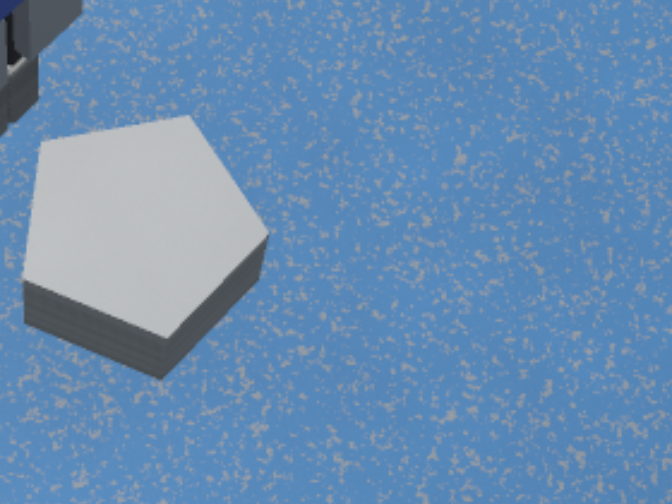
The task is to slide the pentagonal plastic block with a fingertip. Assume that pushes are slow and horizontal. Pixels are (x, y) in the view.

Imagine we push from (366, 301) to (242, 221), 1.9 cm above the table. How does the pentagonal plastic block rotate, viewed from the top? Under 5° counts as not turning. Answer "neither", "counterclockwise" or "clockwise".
counterclockwise
